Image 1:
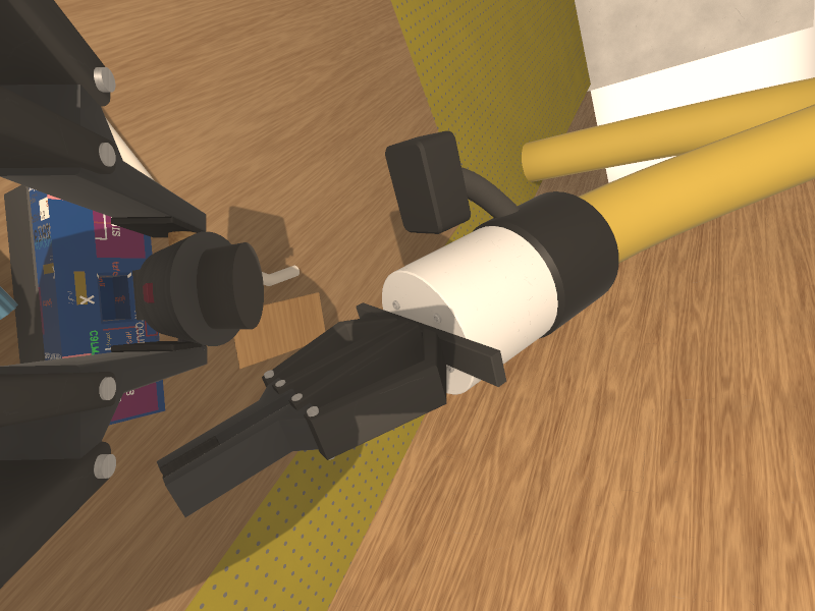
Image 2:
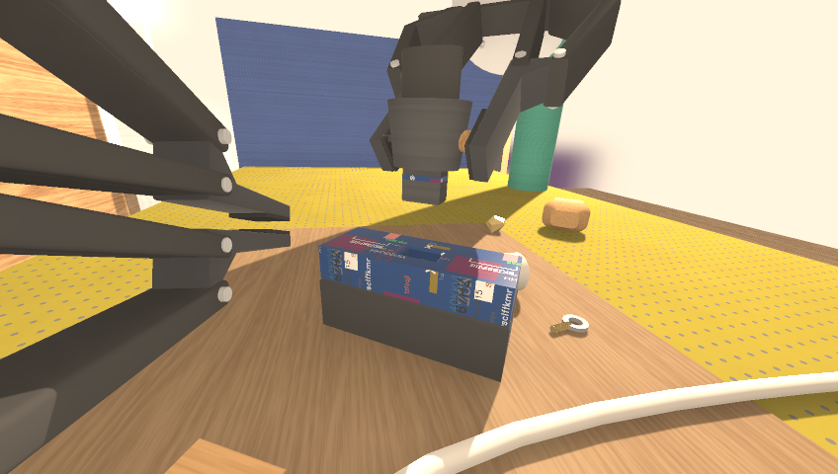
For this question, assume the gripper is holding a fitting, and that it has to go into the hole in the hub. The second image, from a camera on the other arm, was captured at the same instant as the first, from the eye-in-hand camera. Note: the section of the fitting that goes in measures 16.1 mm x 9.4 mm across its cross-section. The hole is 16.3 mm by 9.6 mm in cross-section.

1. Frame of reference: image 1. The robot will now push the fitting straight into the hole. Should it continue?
Yes. It's lined up and straight, so push it straight in.
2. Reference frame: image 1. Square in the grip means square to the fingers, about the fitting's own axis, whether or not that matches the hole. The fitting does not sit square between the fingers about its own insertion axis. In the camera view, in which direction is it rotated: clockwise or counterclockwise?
Counterclockwise
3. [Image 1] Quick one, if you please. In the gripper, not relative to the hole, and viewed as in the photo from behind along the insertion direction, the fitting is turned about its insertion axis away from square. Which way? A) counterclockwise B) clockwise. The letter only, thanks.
A
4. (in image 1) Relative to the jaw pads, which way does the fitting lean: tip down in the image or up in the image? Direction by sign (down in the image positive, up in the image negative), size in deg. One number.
0.0
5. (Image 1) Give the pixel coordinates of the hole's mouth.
(116, 297)
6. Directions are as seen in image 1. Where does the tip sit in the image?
(148, 294)
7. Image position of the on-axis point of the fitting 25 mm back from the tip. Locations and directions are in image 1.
(188, 291)
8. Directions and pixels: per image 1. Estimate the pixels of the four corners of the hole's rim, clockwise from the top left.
(99, 275), (128, 274), (132, 318), (103, 321)
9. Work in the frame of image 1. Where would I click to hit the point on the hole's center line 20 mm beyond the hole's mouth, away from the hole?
(143, 295)
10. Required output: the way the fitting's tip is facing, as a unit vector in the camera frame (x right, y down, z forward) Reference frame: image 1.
[-0.81, 0.03, 0.59]
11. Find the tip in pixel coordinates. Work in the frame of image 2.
(424, 201)
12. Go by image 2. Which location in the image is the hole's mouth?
(421, 253)
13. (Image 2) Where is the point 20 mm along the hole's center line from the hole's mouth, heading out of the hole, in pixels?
(423, 209)
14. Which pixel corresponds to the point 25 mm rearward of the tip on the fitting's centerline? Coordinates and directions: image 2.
(427, 137)
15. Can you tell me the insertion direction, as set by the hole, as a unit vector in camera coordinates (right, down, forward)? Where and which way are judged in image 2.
[-0.04, 0.94, 0.34]
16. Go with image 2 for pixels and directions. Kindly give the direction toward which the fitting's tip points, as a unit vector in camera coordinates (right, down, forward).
[-0.04, 0.94, 0.33]
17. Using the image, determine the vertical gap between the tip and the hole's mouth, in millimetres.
23.7 mm
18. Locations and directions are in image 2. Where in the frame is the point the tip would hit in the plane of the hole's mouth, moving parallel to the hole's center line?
(421, 253)
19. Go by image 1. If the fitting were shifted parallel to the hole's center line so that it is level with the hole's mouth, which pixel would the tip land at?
(116, 297)
